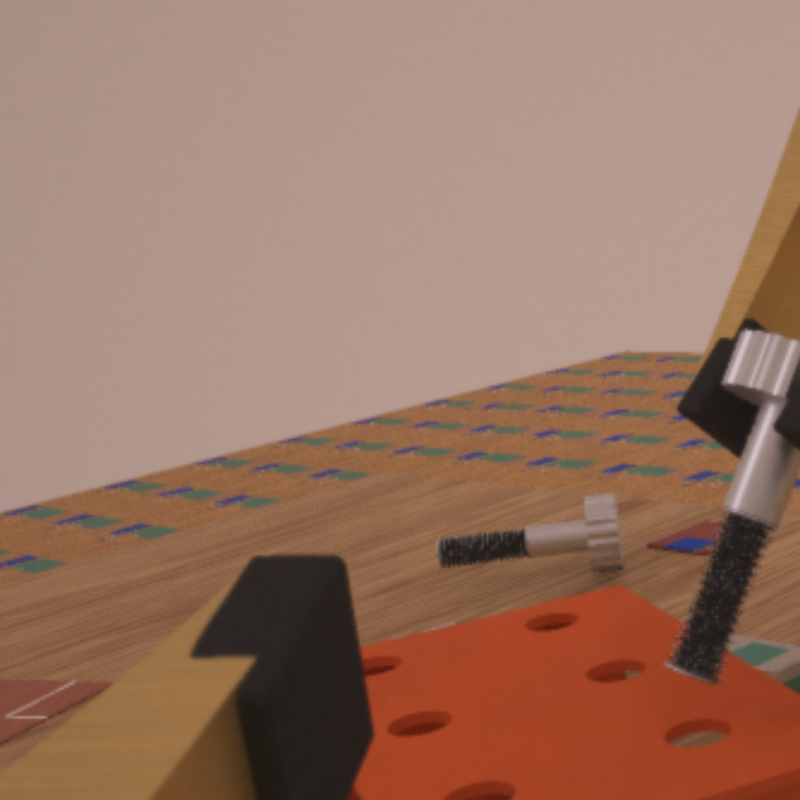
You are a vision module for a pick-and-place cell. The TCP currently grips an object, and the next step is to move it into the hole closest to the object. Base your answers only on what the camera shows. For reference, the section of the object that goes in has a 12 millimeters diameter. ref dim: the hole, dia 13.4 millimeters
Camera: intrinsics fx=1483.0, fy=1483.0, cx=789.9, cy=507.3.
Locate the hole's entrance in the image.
(697, 732)

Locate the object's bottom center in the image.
(691, 676)

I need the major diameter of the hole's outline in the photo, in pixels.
69

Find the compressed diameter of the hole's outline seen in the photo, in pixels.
27

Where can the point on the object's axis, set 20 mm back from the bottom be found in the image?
(727, 578)

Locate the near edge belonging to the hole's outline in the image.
(699, 746)

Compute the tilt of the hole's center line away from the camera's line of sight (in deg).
67.3

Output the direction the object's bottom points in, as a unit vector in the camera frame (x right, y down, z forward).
[-0.35, 0.94, -0.06]

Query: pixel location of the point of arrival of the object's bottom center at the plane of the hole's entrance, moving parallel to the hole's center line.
(698, 732)

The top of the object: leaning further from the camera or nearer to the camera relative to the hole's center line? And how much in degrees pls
16.3 deg further

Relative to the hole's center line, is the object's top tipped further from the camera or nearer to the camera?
Further

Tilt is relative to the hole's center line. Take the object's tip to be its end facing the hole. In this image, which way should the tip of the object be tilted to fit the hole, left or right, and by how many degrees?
Right, 27.6 degrees

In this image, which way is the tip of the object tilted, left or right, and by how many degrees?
Left, 27.6 degrees
